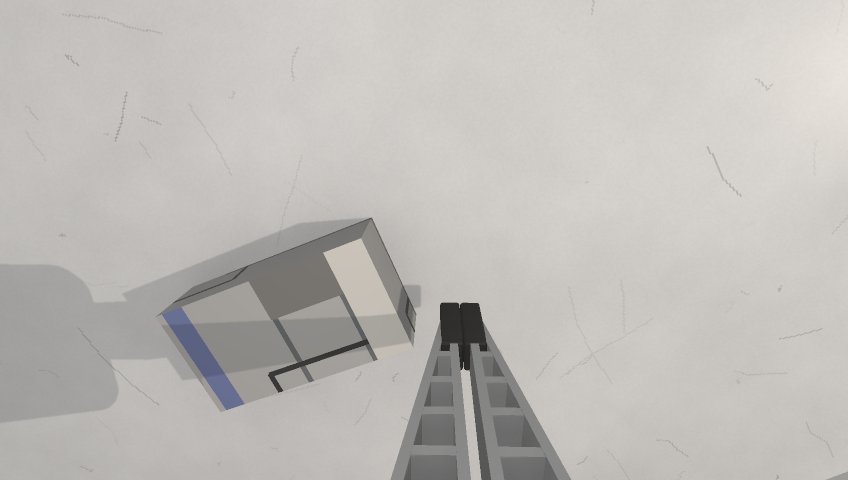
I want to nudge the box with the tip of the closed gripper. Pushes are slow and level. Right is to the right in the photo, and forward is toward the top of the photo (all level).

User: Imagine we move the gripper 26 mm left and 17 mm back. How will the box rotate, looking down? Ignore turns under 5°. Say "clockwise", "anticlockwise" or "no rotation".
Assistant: clockwise

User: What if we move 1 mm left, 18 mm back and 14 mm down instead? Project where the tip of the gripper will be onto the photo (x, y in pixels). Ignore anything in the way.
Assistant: (453, 339)

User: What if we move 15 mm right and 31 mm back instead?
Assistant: (499, 393)

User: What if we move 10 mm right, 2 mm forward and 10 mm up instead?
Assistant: (495, 326)
